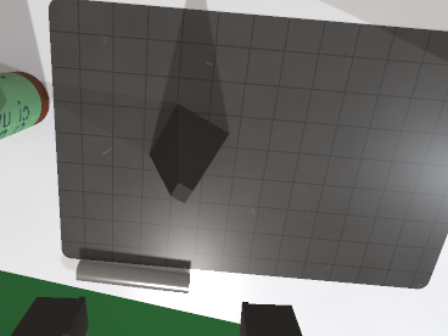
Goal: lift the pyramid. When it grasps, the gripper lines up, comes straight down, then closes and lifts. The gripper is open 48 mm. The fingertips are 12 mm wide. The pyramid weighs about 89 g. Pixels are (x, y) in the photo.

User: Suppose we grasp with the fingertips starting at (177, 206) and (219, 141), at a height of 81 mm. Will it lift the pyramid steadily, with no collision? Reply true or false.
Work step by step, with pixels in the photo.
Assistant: Way in: clear.
The fingers overlap it by 25 mm from their tips.
Width at the pads: 17 mm
Once gripped, the pads press on it about 10° from head-on.
Weight: about 89 g
Center of mass: (187, 154), 5 mm horizontally from the middle of where it's gripped
The pads can hold that.
Answer: true
